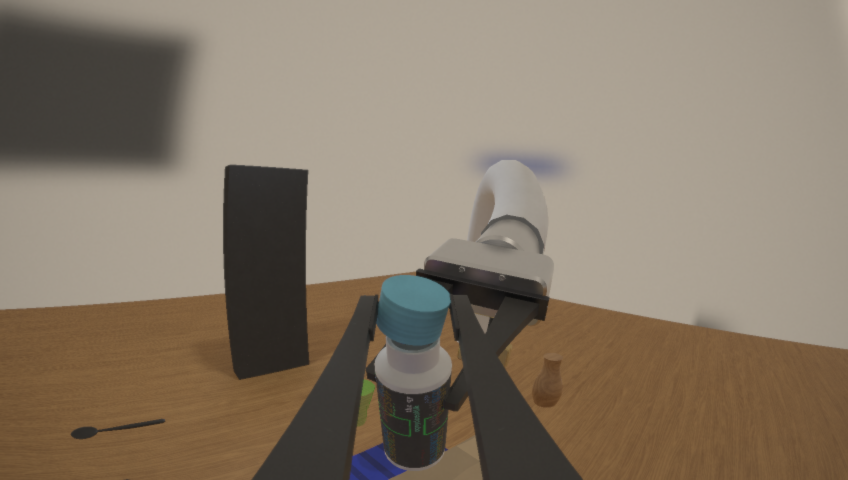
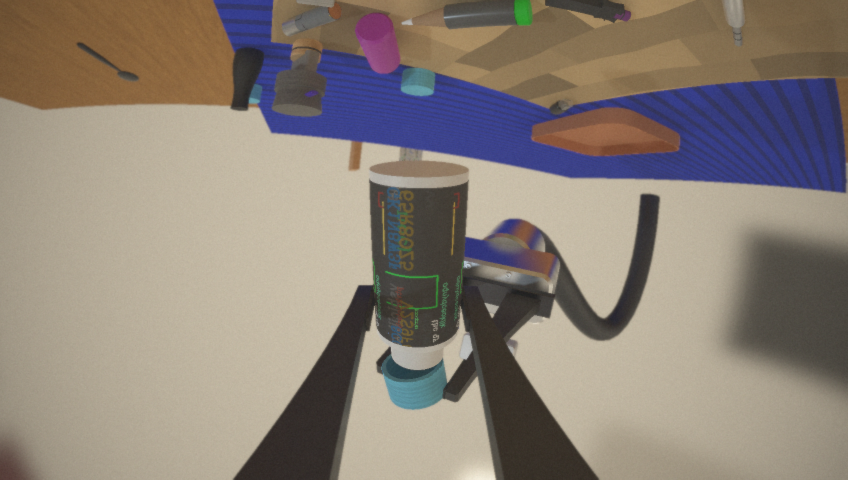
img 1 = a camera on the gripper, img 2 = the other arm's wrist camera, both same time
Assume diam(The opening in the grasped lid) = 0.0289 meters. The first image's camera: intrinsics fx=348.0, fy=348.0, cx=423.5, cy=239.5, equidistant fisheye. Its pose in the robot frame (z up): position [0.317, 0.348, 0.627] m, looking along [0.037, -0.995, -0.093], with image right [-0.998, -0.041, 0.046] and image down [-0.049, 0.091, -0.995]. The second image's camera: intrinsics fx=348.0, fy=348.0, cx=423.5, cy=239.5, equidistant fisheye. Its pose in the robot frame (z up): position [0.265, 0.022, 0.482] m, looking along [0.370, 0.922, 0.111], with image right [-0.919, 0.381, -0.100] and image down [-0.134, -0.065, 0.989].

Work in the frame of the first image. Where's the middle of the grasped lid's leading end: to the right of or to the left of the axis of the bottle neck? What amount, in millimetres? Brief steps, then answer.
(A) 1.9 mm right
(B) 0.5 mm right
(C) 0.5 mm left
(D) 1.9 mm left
Leading end at (409, 324), bottle neck at (412, 336)
Gap along the axis ≈ 5.8 mm
Pushed straight on, it lands at (409, 333)
Its miss has a component of 3.7 px to the left
Scale that way ≈ 1.95 px/mm
Offset = 3.7 / 1.95 = 1.9 mm
=> D
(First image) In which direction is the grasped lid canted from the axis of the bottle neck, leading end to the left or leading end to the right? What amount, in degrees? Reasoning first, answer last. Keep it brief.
Leading end at (409, 324)
10 mm back along its center line: (412, 308)
If it were straight, that would be at (408, 308)
The difference has a component of 4.1 px to the right
At about 2.03 px/mm, that's 4.1 / 2.03 = 2.0 mm
Its tail end leans asin(2.0 / 10) = 12° that way, so its leading end points to the left
=> 12° left
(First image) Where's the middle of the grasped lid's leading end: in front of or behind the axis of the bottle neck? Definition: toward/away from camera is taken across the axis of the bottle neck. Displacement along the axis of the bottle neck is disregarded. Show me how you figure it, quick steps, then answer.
The first image: leading end at (409, 324), bottle neck at (412, 336)
The second image: leading end at (412, 362), bottle neck at (417, 353)
Let g be the gap along the axis, d the offset away from the first image's camera, and s the offset to the right in the first image
s ≈ -1.9 mm
In the first image it looks 6.1 mm out along the axis: 0.8 g + 0.6 d = 6.1
In the second image it looks -2.8 mm across the axis (right is positive): -0.49 d + 0.87 s = -2.8
Solving: g = 5.9 mm, d = 2.3 mm
=> Behind
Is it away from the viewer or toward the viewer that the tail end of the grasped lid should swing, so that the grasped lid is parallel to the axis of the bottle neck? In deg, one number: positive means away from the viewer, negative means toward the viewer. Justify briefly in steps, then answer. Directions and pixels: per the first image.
Leading end at (409, 324)
10 mm back along its center line: (412, 308)
If it were straight, that would be at (408, 308)
The difference has a component of 0.0 px away from the viewer
At about 1.08 px/mm, that's 0.0 / 1.08 = 0.0 mm
Its tail end leans asin(0.0 / 10) = 0° that way
=> 0
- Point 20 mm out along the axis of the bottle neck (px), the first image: (412, 303)
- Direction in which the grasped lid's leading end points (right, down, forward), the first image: [-0.21, 0.92, 0.34]
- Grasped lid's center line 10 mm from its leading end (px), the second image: (415, 376)
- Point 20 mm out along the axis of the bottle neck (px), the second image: (417, 379)
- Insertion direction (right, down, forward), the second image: [0.02, -0.93, -0.37]
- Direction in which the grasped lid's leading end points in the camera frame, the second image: [-0.16, -0.95, -0.27]
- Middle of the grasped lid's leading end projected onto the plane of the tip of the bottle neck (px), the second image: (412, 354)
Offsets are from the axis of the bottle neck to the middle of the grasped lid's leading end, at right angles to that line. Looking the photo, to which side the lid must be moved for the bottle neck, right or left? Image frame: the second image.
Right
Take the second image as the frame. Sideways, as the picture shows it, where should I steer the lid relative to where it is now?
Further right
